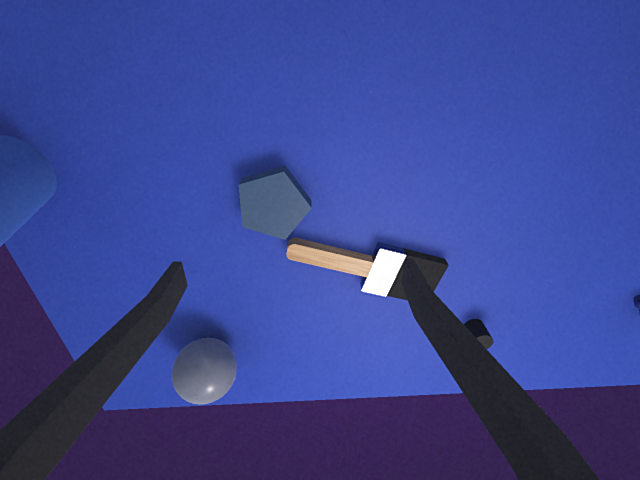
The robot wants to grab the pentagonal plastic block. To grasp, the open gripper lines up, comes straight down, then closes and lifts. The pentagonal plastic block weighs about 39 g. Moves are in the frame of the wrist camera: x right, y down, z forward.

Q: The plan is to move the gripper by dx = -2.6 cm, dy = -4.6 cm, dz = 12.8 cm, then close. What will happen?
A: It's held firmly, and lifts cleanly.
